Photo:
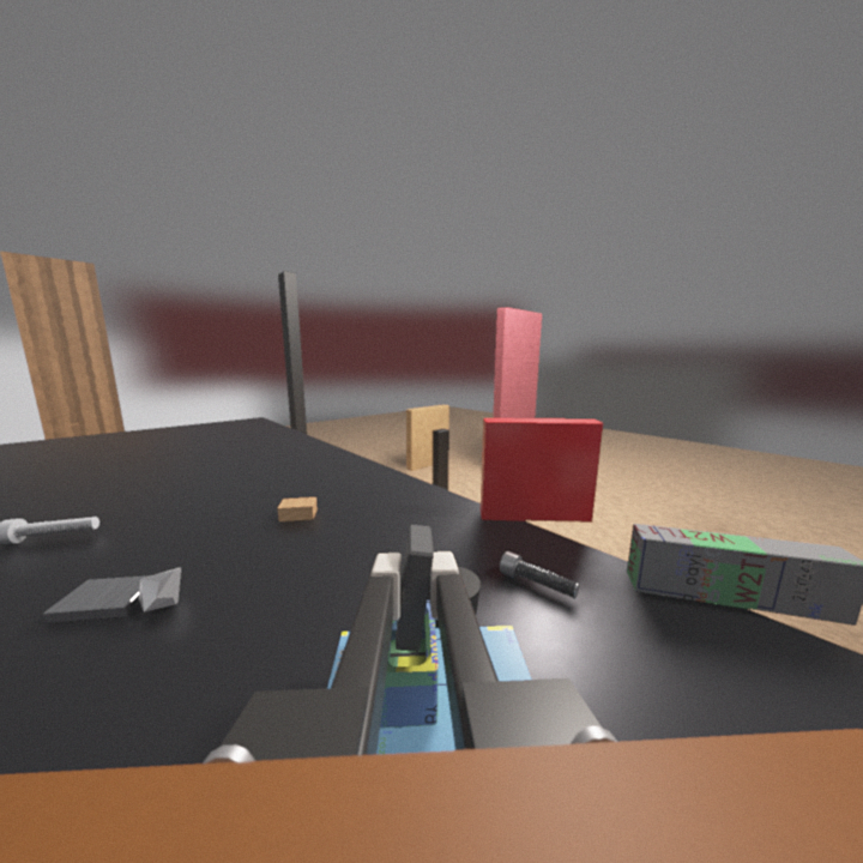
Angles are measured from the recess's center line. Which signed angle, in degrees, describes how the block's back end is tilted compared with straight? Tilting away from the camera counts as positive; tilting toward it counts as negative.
+2°
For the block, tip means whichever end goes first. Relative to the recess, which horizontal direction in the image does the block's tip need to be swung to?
Right
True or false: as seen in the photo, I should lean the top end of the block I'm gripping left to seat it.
True
